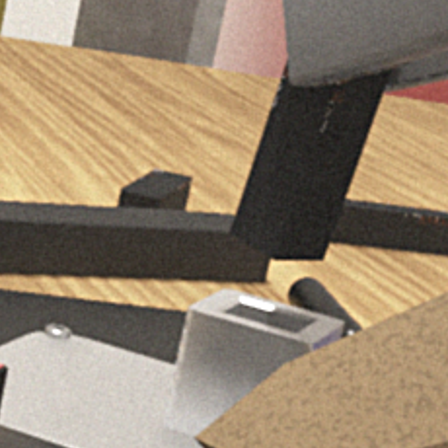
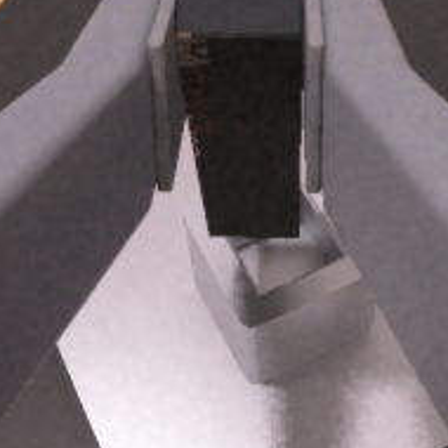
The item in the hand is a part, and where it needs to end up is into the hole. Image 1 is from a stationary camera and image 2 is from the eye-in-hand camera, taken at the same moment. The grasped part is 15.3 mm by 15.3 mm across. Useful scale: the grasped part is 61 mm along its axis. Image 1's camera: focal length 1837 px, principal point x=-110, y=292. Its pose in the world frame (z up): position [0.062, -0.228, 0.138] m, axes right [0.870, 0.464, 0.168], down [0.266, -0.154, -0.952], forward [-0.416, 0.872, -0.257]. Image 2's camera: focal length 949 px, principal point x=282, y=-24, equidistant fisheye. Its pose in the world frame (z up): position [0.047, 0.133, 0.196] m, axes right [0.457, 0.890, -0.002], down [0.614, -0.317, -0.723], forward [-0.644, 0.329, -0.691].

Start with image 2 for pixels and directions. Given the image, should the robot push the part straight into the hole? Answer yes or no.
No. Tilt the part's top 7.8° away from the camera, pivoting on its leading end. Roll it 28.4° counterclockwise, as seen from its top. Shift the part 4.5 mm right and 1.6 mm away from the camera. Then push it straight in.
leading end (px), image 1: x=275, y=247
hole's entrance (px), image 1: x=267, y=314
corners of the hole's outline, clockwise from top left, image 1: x=219, y=310, x=242, y=298, x=314, y=318, x=294, y=332
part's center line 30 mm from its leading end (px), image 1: x=319, y=121
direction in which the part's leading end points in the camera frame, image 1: [-0.24, 0.90, 0.36]
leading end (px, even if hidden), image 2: x=255, y=198
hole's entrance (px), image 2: x=281, y=237
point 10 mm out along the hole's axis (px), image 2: x=281, y=209
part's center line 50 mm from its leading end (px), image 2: x=244, y=34
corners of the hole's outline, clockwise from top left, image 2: x=220, y=220, x=300, y=186, x=344, y=254, x=260, y=292
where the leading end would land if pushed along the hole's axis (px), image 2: x=257, y=245
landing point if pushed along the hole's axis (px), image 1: x=259, y=317
